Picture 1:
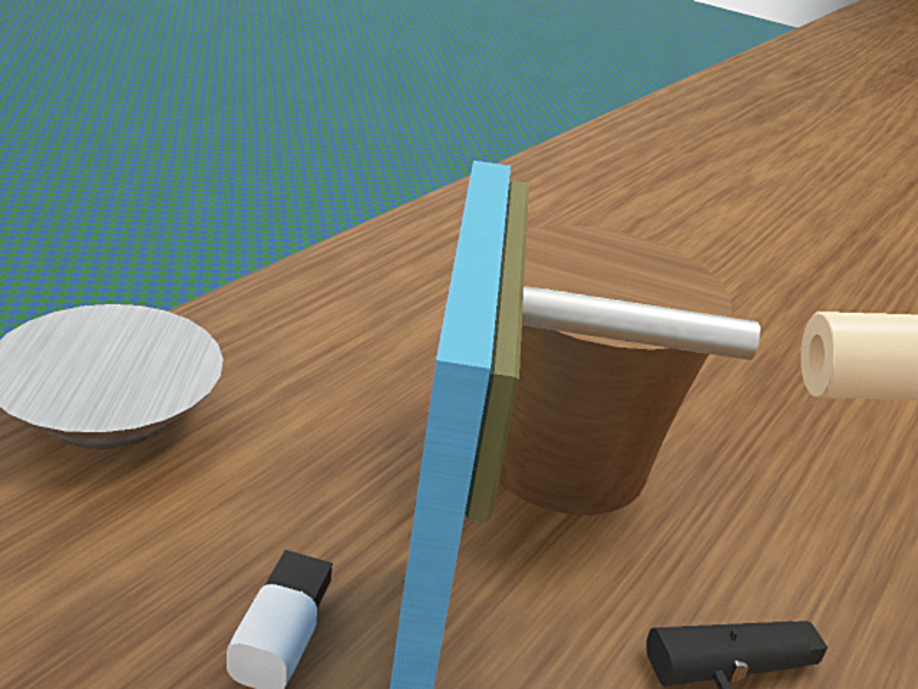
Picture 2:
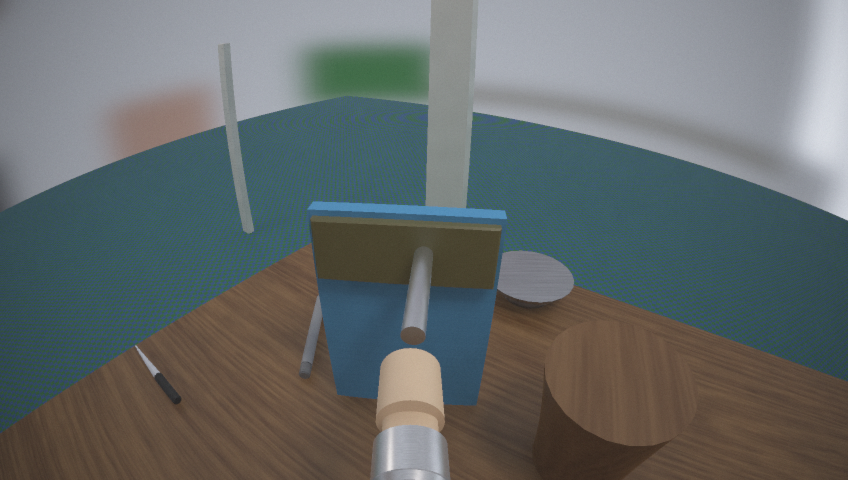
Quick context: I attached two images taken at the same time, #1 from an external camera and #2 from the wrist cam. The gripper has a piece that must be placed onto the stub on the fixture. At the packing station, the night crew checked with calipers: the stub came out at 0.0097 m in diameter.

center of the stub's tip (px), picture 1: [753, 340]
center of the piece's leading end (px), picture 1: [816, 354]
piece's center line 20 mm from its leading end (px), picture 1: [896, 357]
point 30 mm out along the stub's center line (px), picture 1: [874, 359]
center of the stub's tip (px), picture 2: [412, 335]
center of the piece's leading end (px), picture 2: [410, 370]
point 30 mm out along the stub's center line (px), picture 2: [404, 397]
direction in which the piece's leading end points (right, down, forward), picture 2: [-0.02, -0.41, 0.91]
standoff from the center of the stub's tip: 0.016 m
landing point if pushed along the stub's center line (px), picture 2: [414, 338]
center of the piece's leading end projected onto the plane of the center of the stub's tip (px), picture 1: [751, 344]
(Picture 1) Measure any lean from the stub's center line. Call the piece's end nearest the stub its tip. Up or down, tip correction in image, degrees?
Up 7°
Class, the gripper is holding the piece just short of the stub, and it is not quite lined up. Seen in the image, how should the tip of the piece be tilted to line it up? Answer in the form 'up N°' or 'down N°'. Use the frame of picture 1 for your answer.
up 7°
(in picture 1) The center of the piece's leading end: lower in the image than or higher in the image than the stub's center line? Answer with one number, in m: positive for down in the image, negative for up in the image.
0.001
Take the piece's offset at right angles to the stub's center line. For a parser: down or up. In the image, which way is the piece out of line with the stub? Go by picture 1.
down
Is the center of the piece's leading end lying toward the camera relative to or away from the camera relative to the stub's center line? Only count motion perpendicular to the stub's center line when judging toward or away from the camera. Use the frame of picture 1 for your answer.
away
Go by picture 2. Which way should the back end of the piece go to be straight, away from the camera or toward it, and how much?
Away from the camera, 6 degrees.
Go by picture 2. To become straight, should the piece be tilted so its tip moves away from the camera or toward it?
It should be tilted so its tip moves toward the camera.
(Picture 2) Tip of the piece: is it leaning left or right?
Left.
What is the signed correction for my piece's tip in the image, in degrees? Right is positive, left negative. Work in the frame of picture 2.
5°
